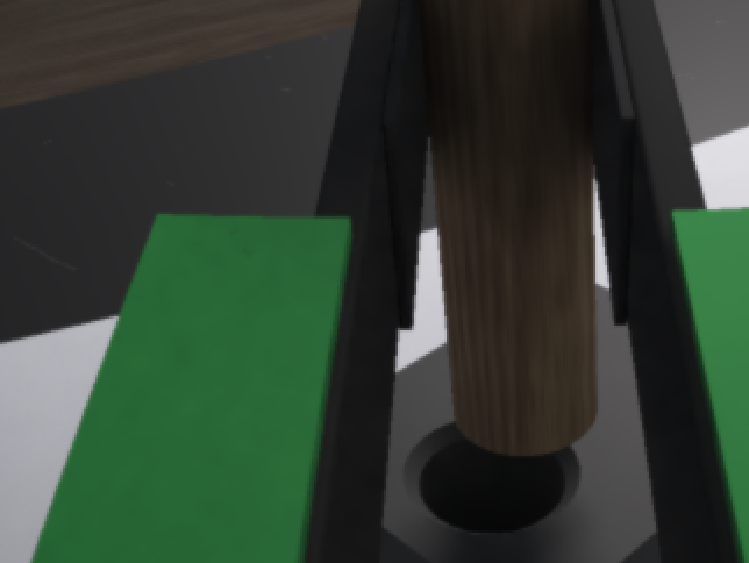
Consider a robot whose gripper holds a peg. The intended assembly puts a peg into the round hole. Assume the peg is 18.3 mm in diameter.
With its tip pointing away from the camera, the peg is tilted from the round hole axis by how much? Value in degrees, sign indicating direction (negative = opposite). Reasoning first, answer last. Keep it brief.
If it were straight, the peg would be seen about 48° from end-on
It's seen about 49° from end-on
Its tail end leans 49 - 48 = 1° away from the camera, so its tip points towards the camera
Final answer: -1
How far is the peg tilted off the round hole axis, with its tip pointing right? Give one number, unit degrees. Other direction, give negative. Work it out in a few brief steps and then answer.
Tip at (526,414)
50 mm back along its center line: (507,64)
If it were straight, that would be at (519,69)
The difference has a component of 11.5 px left
At about 9.17 px/mm, that's 11.5 / 9.17 = 1.3 mm
Its tail end leans asin(1.3 / 50) = 1° that way, so its tip points right
Final answer: 1
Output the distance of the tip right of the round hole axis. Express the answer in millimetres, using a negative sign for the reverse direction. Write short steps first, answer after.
Tip at (526,414), round hole at (491,472)
Gap along the axis ≈ 9.7 mm
Pushed straight in, it lands at (527,466)
Its miss has a component of 35.5 px right
Scale that way ≈ 7.61 px/mm
Offset = 35.5 / 7.61 = 4.7 mm
Final answer: 4.7
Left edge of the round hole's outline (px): (418,473)
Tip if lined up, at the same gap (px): (489,419)
